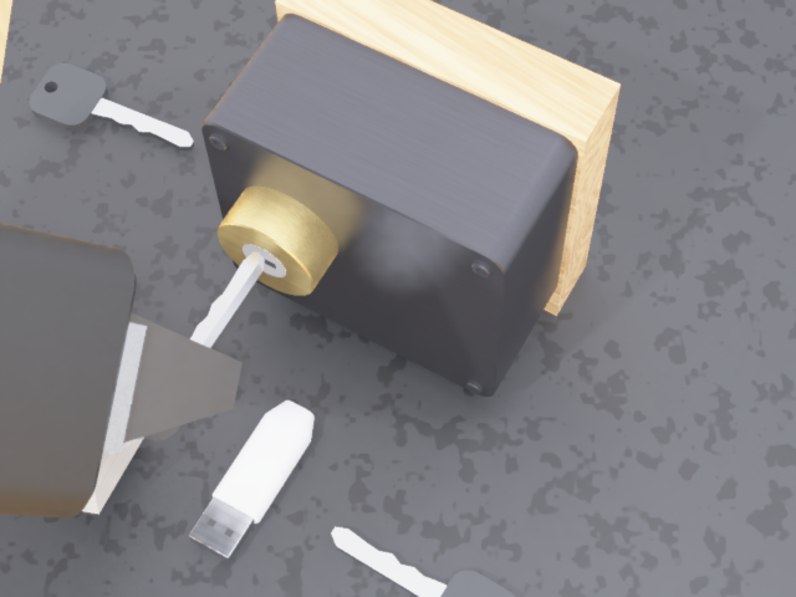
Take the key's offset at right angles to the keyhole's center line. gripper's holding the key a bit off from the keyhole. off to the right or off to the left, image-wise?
to the left
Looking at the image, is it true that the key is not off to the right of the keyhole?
Yes
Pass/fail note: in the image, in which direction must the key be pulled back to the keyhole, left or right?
Right
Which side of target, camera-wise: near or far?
Near.
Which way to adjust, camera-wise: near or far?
Far.
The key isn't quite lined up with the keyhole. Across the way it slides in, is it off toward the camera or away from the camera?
toward
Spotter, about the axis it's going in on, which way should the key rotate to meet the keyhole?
Clockwise
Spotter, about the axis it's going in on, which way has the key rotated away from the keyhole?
Counterclockwise
